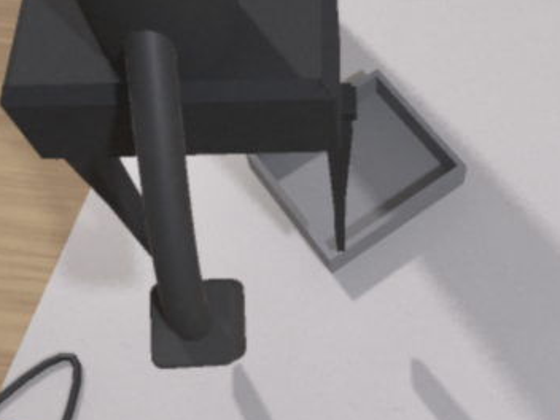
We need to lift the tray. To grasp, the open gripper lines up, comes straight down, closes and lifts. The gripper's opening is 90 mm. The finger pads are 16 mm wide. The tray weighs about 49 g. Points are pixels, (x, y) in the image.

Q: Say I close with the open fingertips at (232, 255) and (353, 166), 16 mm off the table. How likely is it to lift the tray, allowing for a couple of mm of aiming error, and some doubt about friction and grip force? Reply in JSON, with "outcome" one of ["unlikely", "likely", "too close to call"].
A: {"outcome": "likely"}
